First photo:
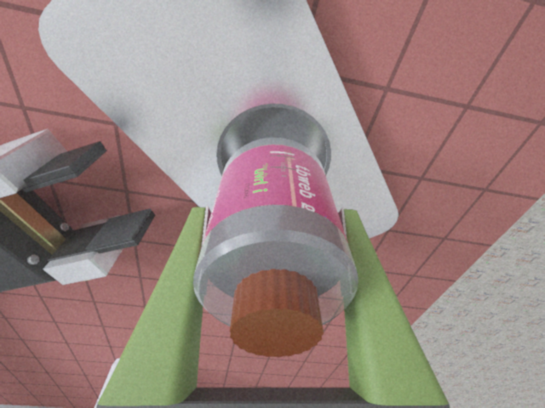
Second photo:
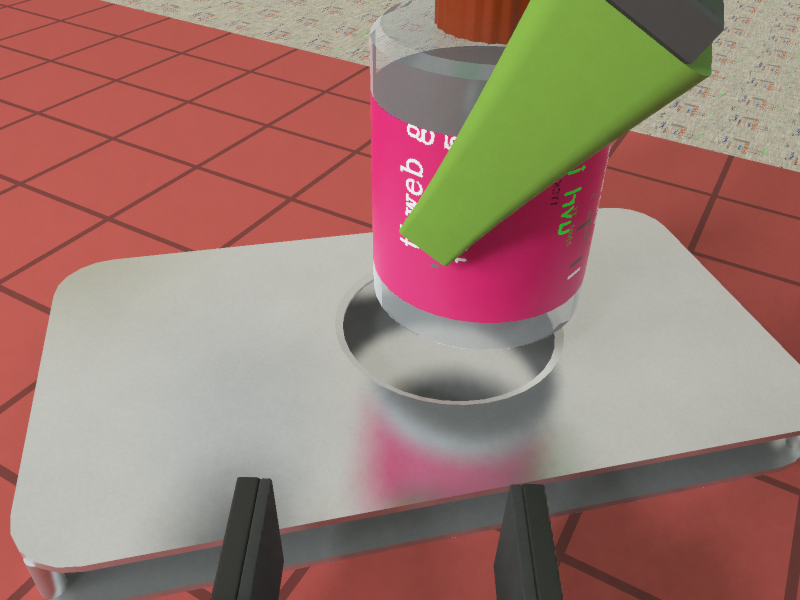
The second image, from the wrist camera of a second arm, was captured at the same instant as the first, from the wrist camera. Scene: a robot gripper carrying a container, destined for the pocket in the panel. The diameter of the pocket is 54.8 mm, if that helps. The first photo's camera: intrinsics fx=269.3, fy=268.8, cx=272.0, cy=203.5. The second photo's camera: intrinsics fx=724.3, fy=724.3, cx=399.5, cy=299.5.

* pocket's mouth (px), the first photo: (273, 161)
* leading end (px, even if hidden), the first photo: (273, 184)
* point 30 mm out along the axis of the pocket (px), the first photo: (274, 195)
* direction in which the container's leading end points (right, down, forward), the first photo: [-0.01, -0.59, 0.81]
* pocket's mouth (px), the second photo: (449, 321)
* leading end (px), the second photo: (475, 288)
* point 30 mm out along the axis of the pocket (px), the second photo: (459, 222)
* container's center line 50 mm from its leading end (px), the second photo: (493, 91)
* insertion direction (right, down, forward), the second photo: [-0.04, 0.78, 0.62]
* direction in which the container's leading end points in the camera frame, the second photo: [-0.01, 0.79, 0.61]
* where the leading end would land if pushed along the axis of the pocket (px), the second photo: (470, 326)
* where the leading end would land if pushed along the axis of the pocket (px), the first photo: (273, 170)
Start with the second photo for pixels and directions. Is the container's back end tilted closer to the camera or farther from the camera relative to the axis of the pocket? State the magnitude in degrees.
0°
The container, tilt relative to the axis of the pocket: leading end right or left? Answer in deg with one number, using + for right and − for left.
2
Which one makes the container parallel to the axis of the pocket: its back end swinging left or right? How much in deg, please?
right, 2°
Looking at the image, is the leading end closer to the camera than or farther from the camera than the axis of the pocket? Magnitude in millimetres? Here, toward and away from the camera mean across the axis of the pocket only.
closer, 1.2 mm
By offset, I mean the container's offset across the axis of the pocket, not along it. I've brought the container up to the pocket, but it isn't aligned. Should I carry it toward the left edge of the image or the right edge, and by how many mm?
The left edge, 5.6 mm
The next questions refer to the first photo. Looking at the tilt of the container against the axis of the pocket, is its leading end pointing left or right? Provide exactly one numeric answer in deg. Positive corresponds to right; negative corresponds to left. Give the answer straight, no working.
0
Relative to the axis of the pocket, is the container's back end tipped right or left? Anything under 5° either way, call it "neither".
neither
